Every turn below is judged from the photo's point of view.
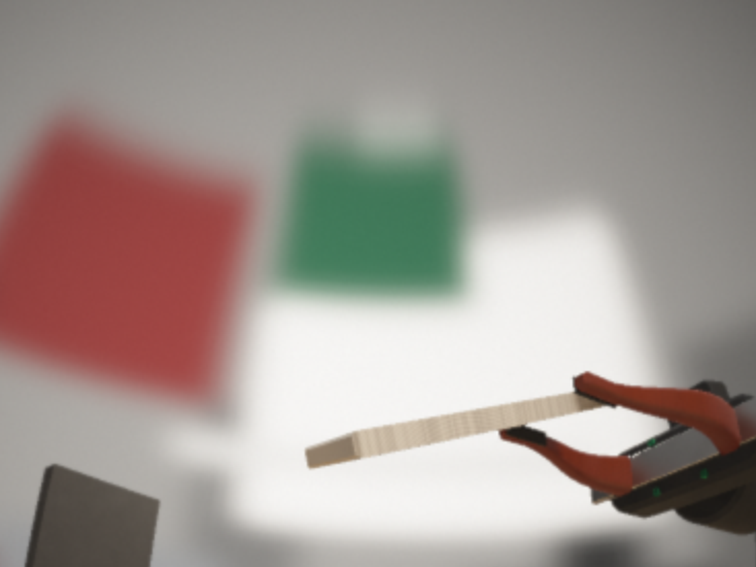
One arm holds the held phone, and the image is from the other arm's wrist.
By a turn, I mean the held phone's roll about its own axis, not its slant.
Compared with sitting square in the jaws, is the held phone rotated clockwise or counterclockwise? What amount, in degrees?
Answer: 13 deg clockwise
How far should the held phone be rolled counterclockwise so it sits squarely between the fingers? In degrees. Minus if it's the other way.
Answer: 13
